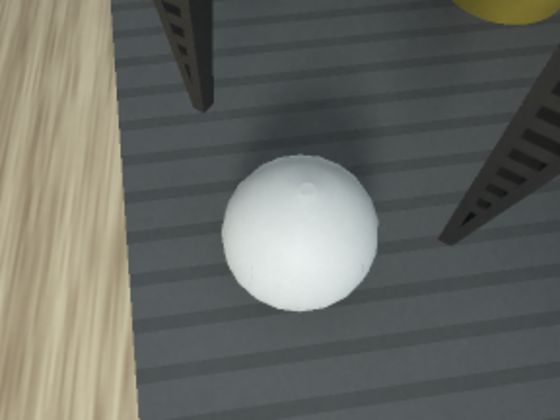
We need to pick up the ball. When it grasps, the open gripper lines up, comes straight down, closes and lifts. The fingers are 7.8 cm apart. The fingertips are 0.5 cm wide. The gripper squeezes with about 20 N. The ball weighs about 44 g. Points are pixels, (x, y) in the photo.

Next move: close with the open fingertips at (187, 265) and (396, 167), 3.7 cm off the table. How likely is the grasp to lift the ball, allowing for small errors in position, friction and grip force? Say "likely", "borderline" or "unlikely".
borderline
